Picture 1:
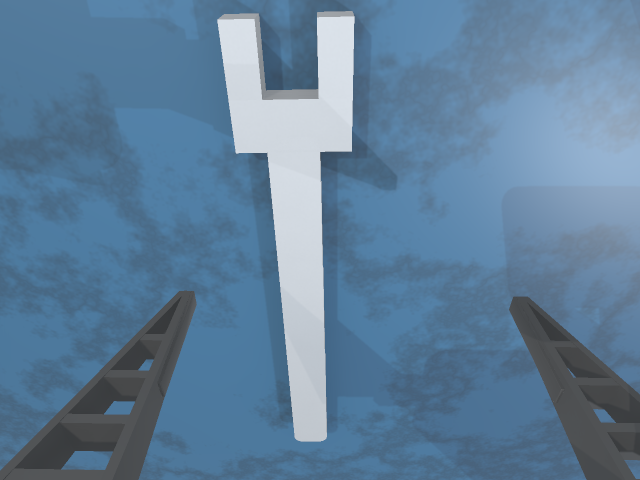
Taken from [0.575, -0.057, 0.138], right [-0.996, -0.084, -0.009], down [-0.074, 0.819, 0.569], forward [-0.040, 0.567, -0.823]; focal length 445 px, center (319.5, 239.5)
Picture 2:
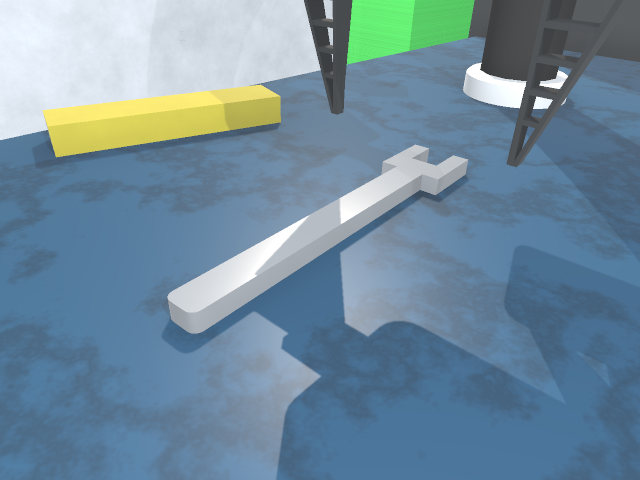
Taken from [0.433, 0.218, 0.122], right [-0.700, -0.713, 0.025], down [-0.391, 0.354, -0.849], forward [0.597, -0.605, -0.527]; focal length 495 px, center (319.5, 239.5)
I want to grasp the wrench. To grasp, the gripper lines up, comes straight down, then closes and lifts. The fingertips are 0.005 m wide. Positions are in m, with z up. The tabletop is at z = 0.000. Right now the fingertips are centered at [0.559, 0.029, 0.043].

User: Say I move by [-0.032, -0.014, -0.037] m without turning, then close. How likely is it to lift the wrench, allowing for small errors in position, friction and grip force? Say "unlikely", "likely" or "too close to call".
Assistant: unlikely
